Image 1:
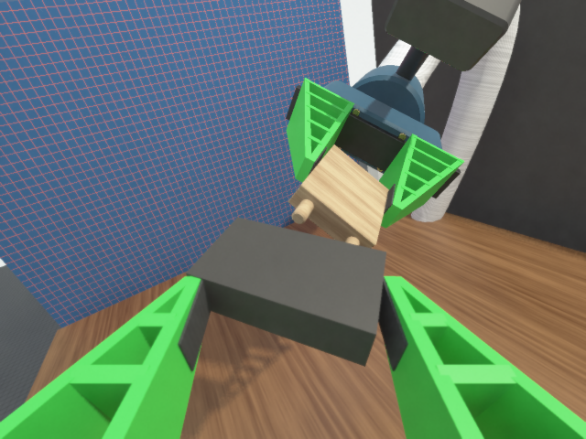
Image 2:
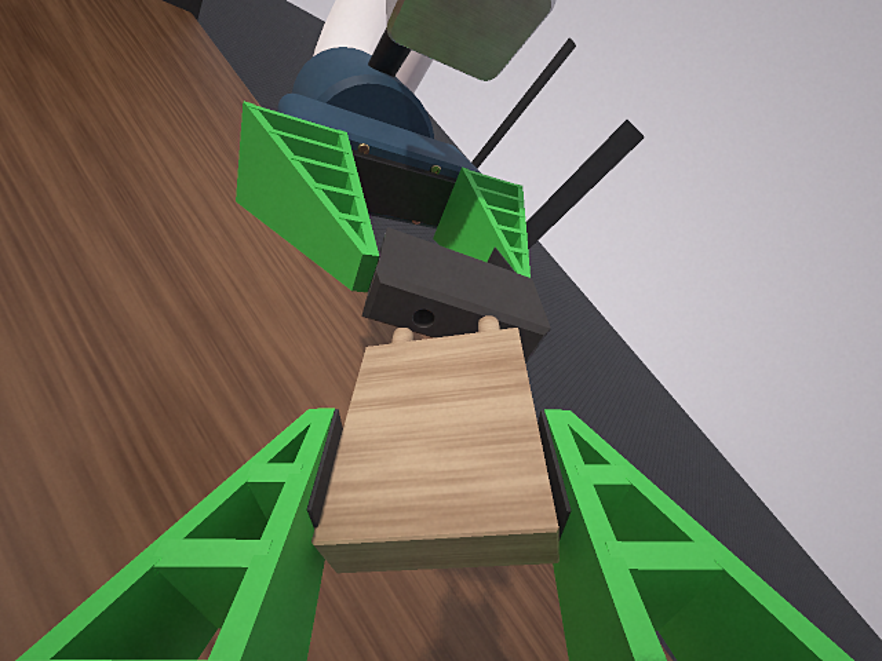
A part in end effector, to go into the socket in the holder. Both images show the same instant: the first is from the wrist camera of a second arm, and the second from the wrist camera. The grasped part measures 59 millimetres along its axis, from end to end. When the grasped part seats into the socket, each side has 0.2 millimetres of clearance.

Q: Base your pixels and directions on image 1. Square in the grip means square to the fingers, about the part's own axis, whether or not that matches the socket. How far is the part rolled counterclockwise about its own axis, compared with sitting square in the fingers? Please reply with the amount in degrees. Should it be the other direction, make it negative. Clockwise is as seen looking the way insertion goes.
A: +11
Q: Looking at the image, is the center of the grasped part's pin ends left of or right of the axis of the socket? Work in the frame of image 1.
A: Right
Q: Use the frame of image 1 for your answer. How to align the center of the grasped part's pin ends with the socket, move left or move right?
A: Left
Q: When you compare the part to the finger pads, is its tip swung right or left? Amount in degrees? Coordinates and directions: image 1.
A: Left, 2°
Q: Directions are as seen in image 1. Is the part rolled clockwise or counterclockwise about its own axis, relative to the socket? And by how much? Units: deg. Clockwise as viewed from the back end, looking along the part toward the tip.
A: Counterclockwise, 32°
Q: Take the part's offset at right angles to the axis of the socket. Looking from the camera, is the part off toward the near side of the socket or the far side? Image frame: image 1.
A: Near side
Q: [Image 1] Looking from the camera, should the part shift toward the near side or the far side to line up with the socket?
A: Far side
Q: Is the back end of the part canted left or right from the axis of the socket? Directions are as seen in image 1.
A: Right
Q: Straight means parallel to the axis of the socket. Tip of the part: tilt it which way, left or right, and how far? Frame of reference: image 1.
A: 2° to the right
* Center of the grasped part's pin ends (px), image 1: [322, 238]
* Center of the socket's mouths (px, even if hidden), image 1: [302, 247]
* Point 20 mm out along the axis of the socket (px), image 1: [317, 218]
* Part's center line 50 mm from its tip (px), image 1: [351, 181]
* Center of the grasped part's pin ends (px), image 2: [445, 328]
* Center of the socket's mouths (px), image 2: [461, 330]
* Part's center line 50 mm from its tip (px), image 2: [438, 500]
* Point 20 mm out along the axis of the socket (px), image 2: [465, 378]
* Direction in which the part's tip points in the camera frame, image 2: [0.03, -0.61, 0.79]
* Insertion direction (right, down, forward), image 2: [-0.01, -0.61, 0.79]
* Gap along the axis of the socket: 5 mm
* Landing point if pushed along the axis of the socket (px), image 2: [445, 318]
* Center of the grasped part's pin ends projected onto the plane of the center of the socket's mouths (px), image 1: [319, 246]
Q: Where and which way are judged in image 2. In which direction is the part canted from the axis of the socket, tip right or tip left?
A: Right
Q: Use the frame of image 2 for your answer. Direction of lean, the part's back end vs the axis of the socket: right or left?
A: Left
